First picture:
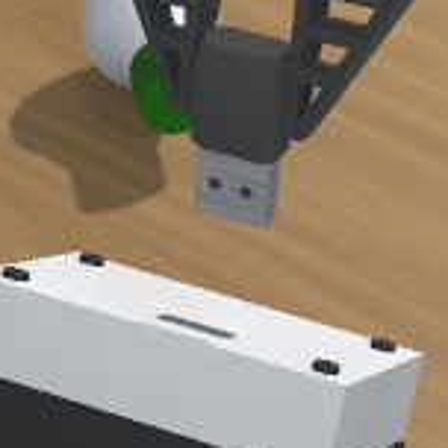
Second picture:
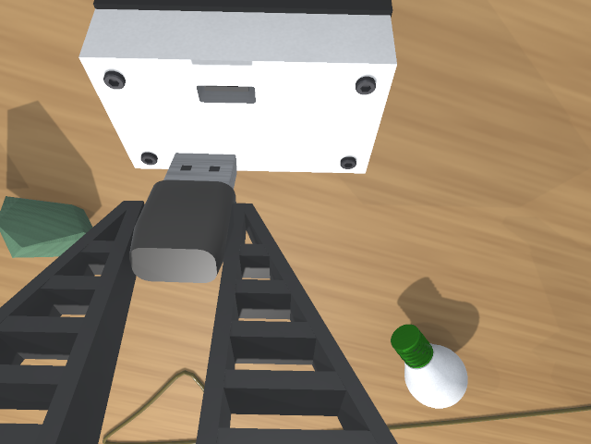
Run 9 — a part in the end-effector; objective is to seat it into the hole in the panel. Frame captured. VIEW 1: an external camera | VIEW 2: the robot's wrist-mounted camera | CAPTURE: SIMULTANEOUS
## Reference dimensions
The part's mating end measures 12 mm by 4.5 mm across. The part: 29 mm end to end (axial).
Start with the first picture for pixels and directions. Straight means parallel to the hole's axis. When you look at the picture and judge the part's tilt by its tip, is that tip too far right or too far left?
The tip is too far right.

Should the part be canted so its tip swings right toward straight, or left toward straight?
Left

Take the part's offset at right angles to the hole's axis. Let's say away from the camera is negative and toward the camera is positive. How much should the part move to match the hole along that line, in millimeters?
-1 mm

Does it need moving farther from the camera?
Yes.

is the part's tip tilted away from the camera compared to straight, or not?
yes

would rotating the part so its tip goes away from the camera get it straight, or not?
no

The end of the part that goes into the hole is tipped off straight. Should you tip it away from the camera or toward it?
toward

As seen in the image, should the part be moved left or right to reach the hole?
Left

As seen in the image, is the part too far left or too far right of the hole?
Too far right
